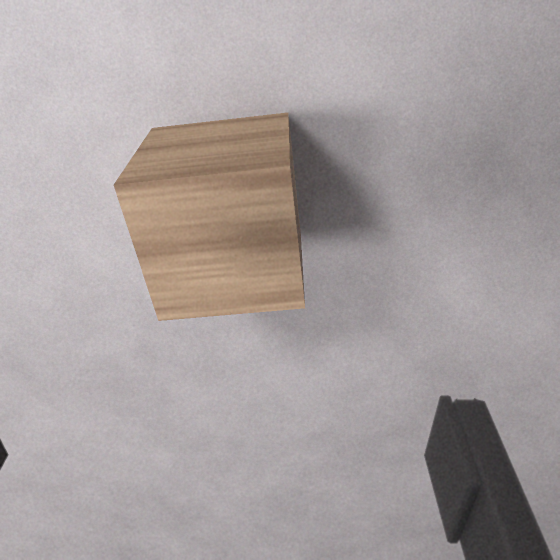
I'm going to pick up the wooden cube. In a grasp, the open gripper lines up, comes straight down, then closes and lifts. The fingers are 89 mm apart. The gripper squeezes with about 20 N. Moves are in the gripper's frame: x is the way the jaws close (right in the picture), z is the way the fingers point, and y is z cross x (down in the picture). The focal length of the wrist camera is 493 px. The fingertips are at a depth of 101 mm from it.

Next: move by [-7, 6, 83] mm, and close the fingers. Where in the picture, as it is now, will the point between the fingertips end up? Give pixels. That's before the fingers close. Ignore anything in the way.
[222, 241]

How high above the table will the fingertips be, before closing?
49 mm

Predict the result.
It's held firmly, and lifts cleanly.
